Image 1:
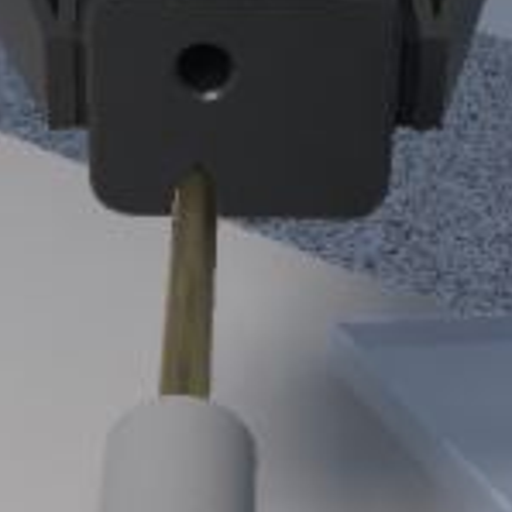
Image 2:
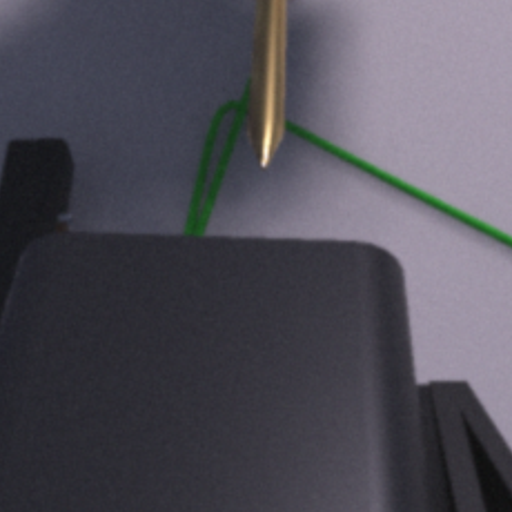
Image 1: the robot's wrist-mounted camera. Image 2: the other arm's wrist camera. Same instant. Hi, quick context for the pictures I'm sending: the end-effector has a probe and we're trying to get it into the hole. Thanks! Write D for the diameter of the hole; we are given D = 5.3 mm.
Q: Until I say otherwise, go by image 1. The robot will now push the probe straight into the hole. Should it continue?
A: Yes. It's lined up and straight, so push it straight in.
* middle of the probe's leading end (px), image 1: (198, 165)
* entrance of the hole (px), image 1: (204, 71)
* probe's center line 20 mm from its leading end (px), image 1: (190, 292)
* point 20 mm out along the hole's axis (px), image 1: (198, 174)
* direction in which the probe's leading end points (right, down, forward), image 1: [0.02, -0.53, 0.85]
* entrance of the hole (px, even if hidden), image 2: (257, 309)
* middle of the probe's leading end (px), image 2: (263, 168)
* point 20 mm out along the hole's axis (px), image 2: (263, 157)
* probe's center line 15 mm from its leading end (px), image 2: (267, 79)
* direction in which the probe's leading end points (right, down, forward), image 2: [-0.04, 0.56, -0.83]
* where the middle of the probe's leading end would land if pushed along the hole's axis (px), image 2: (257, 309)
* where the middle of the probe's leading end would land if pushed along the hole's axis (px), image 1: (204, 71)
